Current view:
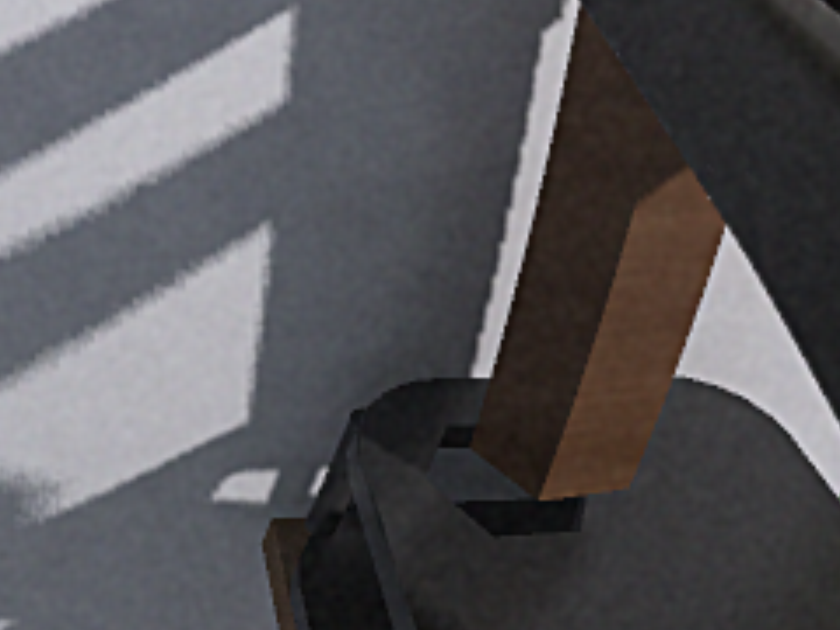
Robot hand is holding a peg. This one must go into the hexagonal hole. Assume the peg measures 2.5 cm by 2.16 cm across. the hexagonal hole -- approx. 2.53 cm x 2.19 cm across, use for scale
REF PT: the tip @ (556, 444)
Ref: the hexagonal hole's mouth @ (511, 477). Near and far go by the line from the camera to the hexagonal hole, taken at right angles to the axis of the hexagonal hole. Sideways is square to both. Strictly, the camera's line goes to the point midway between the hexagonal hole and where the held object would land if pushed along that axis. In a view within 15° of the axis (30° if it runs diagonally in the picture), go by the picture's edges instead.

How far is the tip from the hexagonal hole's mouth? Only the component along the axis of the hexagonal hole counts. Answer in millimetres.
6.2 mm
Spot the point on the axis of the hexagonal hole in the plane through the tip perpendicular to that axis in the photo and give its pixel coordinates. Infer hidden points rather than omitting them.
(528, 444)
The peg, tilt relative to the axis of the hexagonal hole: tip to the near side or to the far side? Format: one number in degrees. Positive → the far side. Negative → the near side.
5.8
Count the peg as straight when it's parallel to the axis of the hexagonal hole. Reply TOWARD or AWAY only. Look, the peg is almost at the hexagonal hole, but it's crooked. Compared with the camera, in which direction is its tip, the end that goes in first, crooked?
AWAY
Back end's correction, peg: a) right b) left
a
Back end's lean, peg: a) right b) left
b
